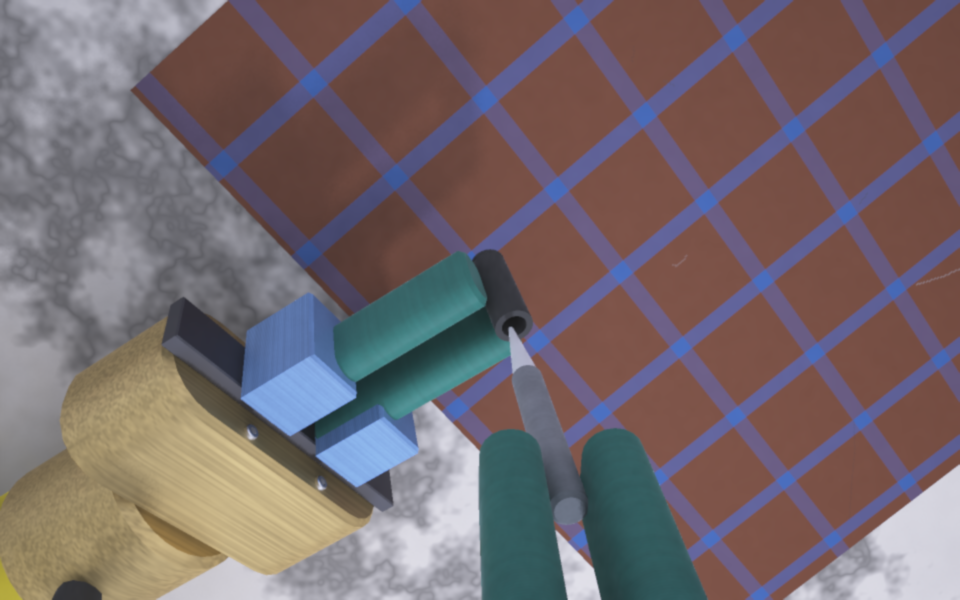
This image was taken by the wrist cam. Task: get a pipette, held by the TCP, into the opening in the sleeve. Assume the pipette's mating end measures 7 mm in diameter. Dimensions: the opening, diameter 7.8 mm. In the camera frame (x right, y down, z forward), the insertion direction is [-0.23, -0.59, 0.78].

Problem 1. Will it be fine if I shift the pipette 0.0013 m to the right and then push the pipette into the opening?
Not yet. Tilt the pipette's rear end 17° further from the camera, pivoting on its tip. Then make that move, and push it straight in.

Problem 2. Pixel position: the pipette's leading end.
[510, 328]

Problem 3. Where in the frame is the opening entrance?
[514, 326]

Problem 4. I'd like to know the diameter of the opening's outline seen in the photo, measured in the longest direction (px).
26

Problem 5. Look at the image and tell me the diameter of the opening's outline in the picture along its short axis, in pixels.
19

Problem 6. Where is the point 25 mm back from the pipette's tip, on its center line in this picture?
[522, 365]

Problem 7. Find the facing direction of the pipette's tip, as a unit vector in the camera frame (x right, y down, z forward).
[-0.09, -0.36, 0.93]

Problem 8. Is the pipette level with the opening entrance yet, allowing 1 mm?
yes

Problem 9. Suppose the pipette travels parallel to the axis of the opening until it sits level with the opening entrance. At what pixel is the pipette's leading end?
[510, 328]
